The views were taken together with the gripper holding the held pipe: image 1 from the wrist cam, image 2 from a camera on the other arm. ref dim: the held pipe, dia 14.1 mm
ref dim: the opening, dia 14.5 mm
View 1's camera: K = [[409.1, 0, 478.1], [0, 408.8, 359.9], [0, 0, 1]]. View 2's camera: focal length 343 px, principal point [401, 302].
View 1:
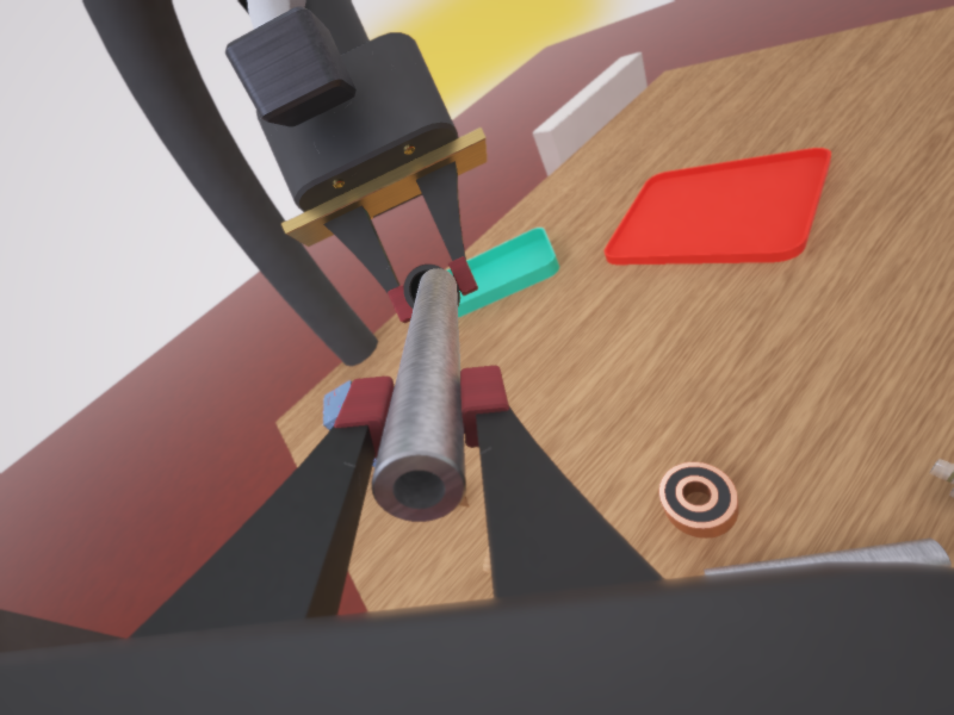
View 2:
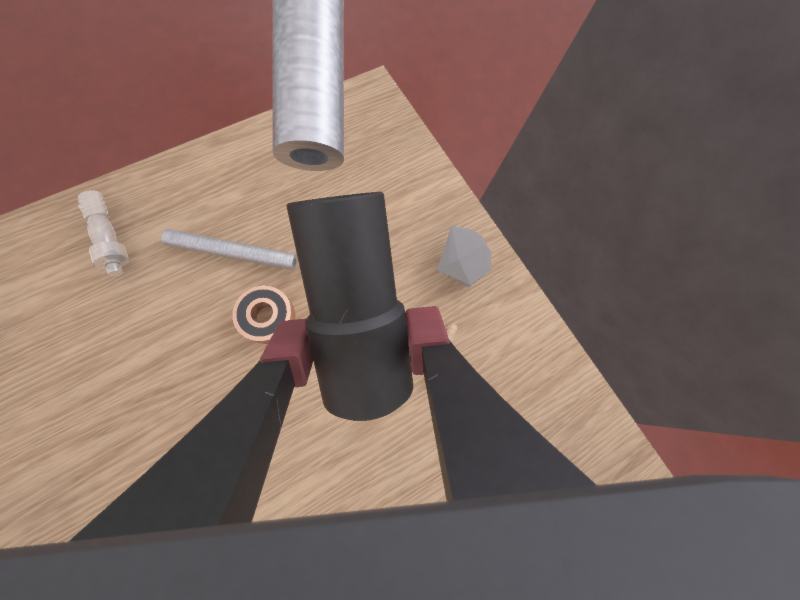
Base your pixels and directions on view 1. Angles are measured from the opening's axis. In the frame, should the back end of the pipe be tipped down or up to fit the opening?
up
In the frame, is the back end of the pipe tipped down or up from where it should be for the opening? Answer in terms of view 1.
down
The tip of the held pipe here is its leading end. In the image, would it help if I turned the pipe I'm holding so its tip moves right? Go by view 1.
Yes
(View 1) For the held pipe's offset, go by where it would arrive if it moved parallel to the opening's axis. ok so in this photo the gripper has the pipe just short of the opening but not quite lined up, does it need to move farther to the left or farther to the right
farther to the left
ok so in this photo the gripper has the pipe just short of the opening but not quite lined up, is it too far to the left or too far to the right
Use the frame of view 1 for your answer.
too far to the right
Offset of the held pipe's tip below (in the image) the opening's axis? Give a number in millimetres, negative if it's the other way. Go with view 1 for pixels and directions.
0
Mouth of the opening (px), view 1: [428, 289]
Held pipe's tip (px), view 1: [438, 286]
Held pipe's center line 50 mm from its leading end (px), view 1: [433, 340]
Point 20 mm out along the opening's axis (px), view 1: [422, 284]
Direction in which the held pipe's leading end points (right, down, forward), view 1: [-0.06, -0.45, 0.89]
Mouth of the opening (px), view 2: [335, 197]
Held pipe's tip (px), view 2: [309, 157]
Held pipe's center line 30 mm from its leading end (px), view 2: [308, 12]
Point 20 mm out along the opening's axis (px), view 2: [316, 87]
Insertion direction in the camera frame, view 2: [0.11, 0.93, 0.34]
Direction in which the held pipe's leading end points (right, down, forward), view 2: [0.01, 1.00, -0.02]
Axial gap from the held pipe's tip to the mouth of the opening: 8 mm
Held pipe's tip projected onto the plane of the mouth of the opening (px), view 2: [317, 199]
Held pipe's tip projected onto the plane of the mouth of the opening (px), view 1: [439, 288]
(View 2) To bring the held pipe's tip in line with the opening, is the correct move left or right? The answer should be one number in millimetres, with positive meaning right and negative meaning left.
4
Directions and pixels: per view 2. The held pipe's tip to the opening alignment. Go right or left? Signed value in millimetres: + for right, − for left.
4
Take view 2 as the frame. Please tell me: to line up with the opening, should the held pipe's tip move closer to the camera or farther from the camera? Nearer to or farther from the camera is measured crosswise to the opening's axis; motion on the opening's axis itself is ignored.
Closer
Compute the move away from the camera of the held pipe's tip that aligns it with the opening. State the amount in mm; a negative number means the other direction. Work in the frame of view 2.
-2
